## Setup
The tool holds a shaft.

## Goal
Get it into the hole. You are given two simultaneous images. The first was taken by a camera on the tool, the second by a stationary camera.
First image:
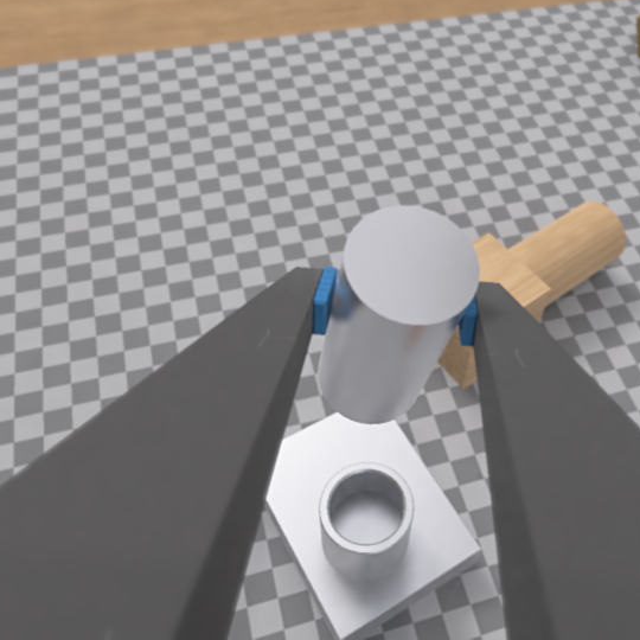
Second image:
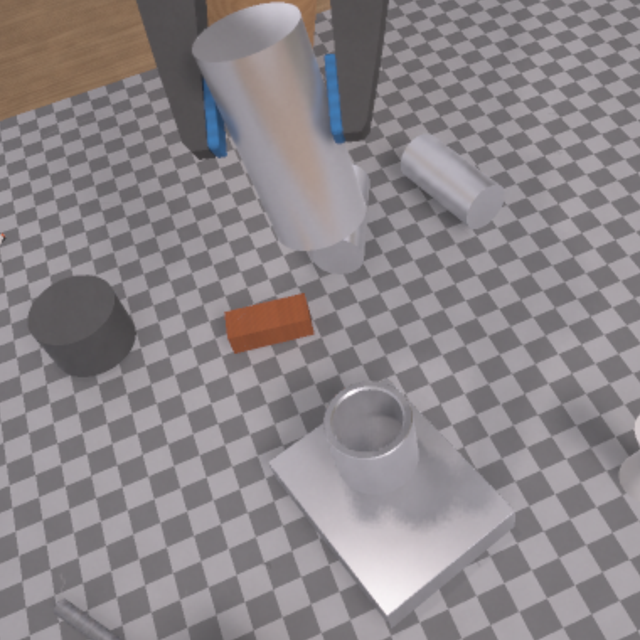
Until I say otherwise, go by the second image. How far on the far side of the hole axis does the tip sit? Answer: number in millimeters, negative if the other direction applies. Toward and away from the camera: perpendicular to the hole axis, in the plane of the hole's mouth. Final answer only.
+5.1

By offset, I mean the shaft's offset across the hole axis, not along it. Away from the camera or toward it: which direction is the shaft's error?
Away from the camera.

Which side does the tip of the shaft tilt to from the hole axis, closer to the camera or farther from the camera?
closer

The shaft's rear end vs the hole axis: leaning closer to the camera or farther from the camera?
farther

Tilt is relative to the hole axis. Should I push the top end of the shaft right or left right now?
Right

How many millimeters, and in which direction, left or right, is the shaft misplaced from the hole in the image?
1.1 mm, right

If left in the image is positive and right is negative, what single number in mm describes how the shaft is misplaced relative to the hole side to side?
-1.1 mm
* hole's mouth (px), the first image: [366, 505]
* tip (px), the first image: [370, 374]
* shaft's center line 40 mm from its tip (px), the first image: [406, 280]
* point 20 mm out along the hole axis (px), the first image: [367, 478]
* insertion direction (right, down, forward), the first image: [-0.08, 0.62, 0.78]
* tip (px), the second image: [320, 218]
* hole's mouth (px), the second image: [367, 418]
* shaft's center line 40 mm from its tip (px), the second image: [256, 58]
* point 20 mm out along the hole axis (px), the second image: [358, 385]
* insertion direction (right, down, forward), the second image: [0.11, 0.56, 0.82]
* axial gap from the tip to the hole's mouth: 84.0 mm
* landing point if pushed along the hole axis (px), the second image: [367, 404]
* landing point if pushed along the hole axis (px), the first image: [364, 522]
